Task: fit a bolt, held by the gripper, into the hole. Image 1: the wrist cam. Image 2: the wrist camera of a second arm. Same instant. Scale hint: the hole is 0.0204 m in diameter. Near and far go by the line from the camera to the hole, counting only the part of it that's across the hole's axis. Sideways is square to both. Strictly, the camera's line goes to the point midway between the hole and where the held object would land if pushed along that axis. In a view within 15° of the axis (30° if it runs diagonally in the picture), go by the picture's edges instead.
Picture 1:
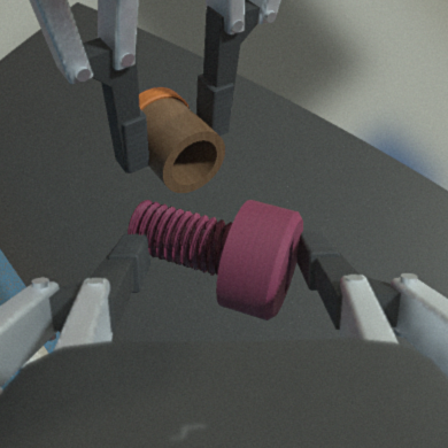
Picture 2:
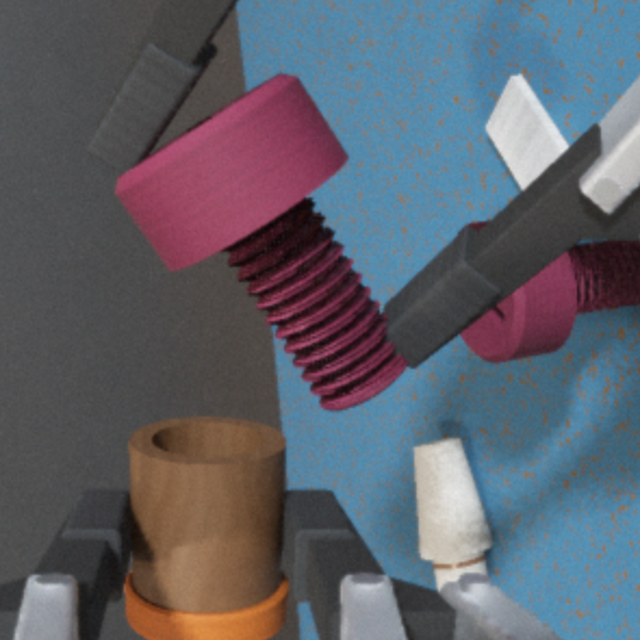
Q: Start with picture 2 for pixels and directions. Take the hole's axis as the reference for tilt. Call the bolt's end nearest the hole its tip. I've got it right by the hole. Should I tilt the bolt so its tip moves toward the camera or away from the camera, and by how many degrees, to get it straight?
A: Tip toward the camera, 6°
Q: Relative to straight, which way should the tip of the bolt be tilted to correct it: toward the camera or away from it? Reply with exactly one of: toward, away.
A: toward
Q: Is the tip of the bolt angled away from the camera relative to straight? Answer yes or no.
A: yes
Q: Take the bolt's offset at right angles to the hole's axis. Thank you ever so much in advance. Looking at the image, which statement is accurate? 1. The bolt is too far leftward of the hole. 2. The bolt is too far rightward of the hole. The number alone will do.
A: 2
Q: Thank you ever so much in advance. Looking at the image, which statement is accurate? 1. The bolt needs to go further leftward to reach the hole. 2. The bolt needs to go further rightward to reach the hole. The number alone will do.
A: 1
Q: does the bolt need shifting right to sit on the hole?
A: no
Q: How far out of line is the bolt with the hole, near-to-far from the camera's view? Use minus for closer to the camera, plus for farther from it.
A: +12.2 mm
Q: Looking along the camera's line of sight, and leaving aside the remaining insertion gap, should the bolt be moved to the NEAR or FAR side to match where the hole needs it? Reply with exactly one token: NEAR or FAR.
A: NEAR
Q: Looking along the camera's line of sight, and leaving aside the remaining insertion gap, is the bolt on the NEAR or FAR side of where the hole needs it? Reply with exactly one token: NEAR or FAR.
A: FAR
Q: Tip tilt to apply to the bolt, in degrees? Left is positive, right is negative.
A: +33°
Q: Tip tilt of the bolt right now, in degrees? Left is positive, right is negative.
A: -33°
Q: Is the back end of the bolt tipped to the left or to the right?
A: left
